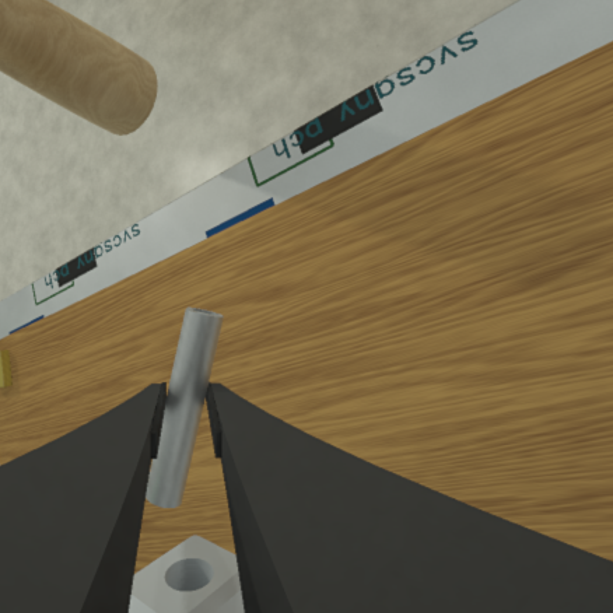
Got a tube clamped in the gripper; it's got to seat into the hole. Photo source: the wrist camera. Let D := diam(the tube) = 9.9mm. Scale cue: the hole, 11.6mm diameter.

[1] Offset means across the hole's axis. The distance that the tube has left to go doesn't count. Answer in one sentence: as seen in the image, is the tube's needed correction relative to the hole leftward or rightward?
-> Its needed correction is rightward.

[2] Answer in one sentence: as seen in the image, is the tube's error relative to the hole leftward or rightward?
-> Its error is leftward.

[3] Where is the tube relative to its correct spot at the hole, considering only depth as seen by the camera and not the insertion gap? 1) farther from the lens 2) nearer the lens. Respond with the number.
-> 1

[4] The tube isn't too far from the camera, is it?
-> Yes, it is.

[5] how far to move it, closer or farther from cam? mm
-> closer, 14.6 mm

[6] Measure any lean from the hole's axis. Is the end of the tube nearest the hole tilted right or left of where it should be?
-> left

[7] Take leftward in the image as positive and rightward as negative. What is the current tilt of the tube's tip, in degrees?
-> 17°
